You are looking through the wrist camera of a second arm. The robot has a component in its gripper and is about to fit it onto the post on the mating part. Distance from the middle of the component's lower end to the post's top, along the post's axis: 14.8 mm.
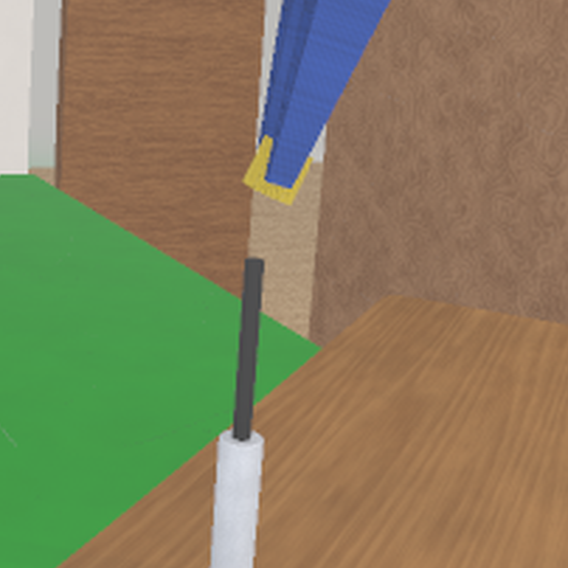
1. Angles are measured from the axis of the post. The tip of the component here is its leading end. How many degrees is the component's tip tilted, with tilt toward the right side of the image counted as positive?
-21°
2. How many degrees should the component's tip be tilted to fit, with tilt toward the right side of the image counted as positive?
21°
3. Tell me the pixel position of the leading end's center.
(267, 193)
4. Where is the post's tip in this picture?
(254, 260)
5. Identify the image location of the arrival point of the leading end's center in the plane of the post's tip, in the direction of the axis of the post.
(263, 240)
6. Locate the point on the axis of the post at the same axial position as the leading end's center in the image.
(258, 209)
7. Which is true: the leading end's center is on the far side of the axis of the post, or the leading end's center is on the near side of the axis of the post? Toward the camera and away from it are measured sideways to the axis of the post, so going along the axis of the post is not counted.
far side
